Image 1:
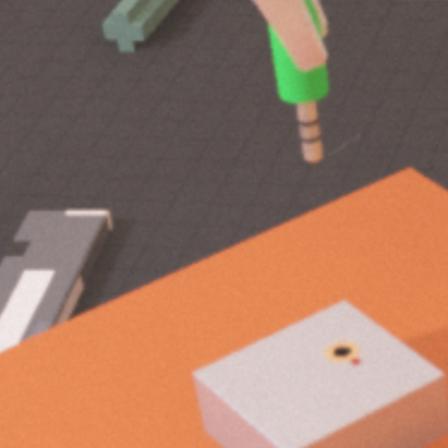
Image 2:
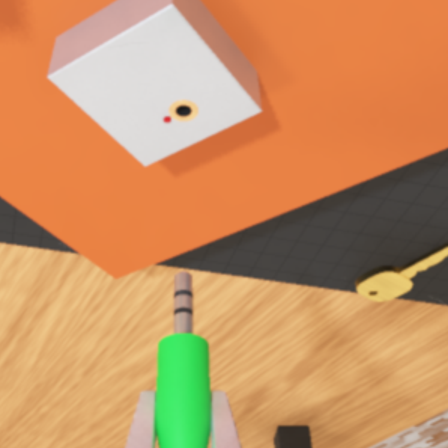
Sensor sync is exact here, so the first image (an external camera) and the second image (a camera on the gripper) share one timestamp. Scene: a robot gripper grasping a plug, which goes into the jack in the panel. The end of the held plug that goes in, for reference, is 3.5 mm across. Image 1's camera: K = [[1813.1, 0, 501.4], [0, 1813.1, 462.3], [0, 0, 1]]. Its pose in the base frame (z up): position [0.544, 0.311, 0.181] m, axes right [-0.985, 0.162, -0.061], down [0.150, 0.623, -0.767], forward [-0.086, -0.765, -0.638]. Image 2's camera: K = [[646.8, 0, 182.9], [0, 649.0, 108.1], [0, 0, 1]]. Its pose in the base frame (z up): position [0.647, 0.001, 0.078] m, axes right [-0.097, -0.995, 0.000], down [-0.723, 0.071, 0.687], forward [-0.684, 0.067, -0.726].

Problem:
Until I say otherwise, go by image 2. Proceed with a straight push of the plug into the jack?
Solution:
Yes. It's lined up and straight, so push it straight in.
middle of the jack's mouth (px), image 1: [342, 351]
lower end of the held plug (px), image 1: [314, 158]
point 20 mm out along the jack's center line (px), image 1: [330, 269]
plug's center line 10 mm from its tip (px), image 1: [307, 110]
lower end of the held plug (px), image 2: [183, 274]
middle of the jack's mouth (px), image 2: [183, 110]
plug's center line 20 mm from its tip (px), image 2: [183, 380]
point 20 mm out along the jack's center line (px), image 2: [183, 174]
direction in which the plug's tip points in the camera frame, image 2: [0.00, -0.69, 0.73]
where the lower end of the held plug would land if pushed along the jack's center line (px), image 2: [183, 110]
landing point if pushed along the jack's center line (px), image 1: [342, 352]
